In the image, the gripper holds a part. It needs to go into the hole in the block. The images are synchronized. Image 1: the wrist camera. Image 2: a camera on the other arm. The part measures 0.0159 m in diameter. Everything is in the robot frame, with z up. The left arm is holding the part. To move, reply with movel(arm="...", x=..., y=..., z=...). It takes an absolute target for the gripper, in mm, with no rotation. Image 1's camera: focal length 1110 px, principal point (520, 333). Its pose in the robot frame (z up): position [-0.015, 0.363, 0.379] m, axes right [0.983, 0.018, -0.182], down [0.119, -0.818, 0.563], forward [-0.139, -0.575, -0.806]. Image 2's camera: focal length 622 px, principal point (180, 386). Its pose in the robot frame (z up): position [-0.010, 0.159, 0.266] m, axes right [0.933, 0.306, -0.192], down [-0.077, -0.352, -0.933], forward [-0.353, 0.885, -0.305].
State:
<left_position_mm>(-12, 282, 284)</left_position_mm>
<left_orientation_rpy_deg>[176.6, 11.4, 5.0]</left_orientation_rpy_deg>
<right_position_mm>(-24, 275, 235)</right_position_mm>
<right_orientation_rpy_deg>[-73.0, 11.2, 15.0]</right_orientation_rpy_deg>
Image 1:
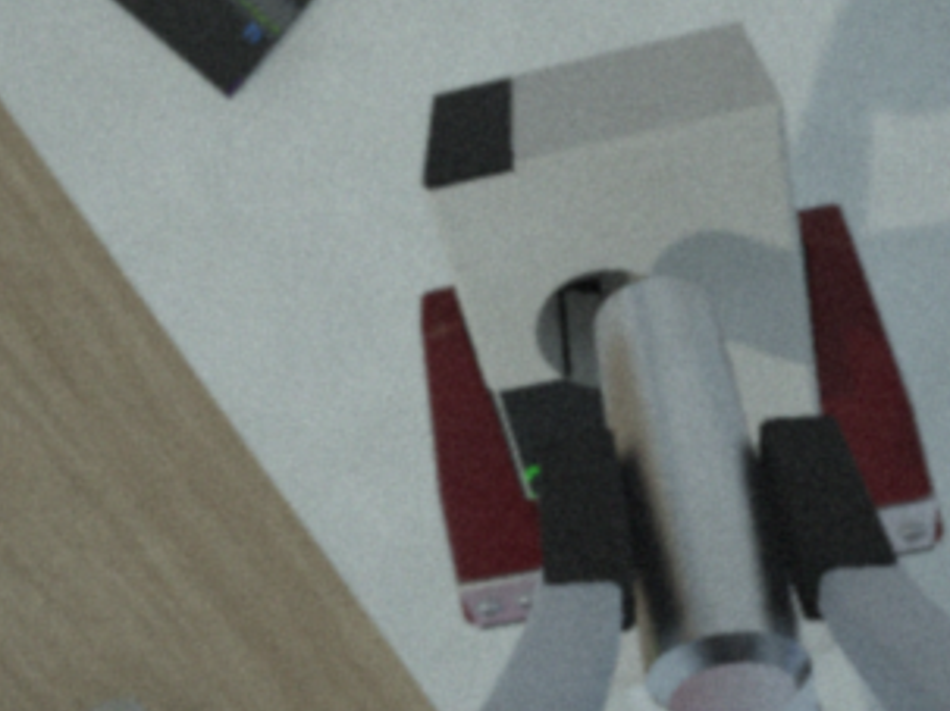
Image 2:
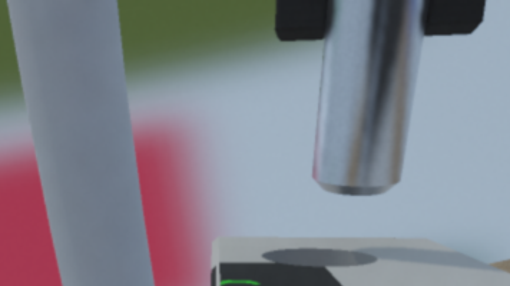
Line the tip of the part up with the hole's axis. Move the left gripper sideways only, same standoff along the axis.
movel(arm="left", x=-16, y=272, z=285)
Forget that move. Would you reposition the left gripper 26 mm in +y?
movel(arm="left", x=-12, y=308, z=284)
